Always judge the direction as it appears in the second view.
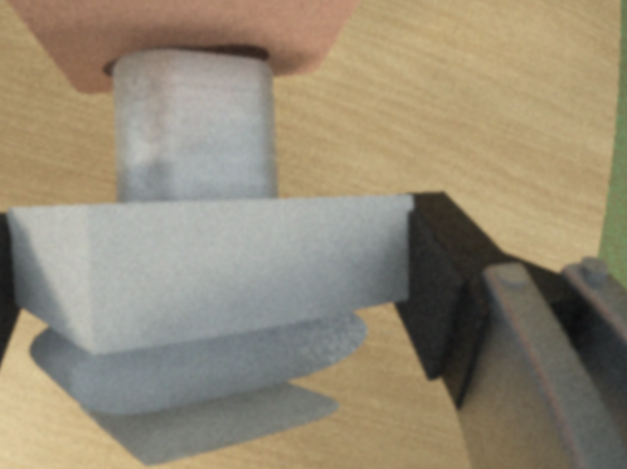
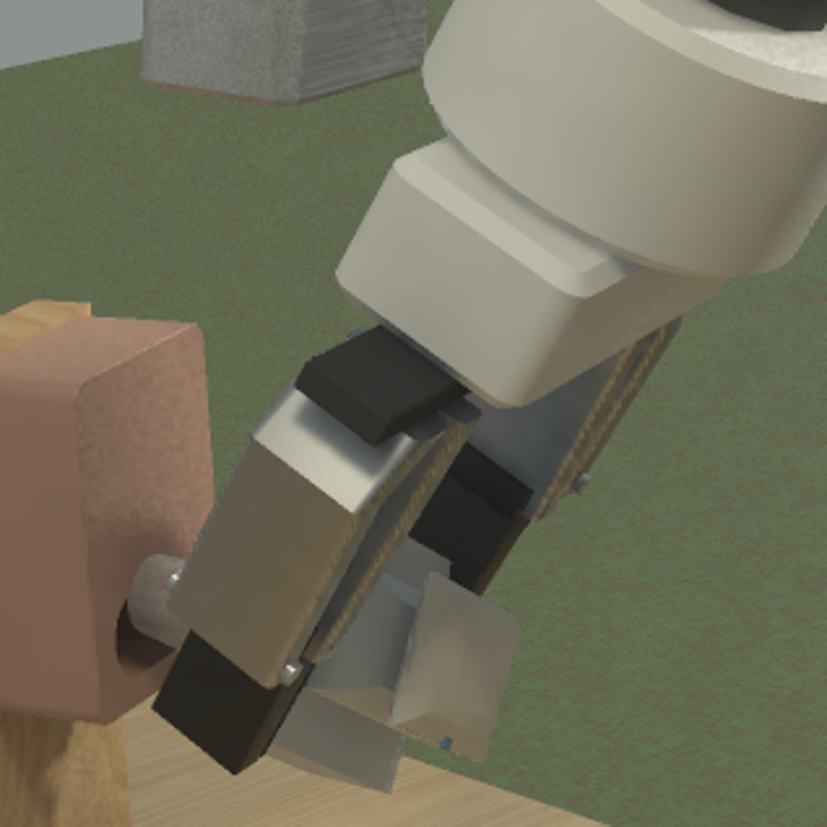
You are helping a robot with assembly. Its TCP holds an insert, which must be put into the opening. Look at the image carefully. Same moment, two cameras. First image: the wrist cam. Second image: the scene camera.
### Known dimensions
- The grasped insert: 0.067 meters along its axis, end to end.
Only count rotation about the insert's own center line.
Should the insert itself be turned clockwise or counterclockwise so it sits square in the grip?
counterclockwise
